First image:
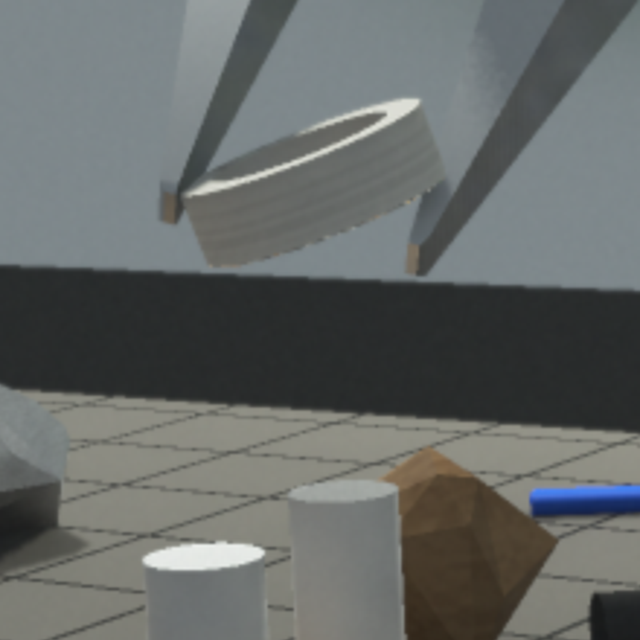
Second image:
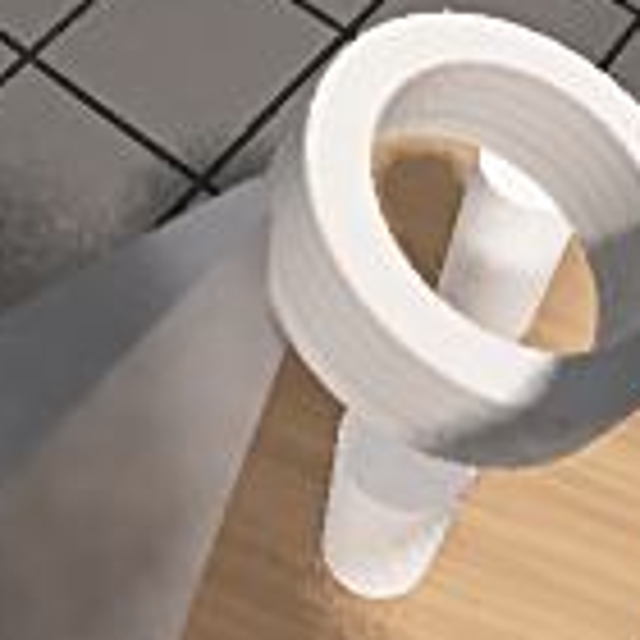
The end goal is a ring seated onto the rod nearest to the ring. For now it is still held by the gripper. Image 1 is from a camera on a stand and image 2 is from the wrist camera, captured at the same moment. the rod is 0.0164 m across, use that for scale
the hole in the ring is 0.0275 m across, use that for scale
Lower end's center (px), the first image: (327, 218)
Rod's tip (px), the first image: (343, 491)
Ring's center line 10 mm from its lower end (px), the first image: (303, 155)
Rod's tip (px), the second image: (409, 443)
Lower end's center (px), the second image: (462, 266)
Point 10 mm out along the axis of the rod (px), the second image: (419, 412)
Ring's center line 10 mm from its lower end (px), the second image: (518, 207)
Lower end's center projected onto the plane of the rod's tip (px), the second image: (410, 432)
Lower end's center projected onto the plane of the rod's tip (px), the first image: (341, 492)
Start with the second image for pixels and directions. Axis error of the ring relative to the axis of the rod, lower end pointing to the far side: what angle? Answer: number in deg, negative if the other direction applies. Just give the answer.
-9
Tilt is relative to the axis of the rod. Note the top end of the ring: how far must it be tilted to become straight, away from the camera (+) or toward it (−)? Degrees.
-9°
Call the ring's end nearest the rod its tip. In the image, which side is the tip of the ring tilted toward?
Left
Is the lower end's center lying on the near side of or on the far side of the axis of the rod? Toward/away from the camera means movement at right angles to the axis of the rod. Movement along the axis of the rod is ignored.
Far side
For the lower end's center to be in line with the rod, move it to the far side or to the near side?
Near side
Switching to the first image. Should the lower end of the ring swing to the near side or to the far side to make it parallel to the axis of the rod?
Near side
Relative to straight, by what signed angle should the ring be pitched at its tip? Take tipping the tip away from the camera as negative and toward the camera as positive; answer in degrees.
+3°
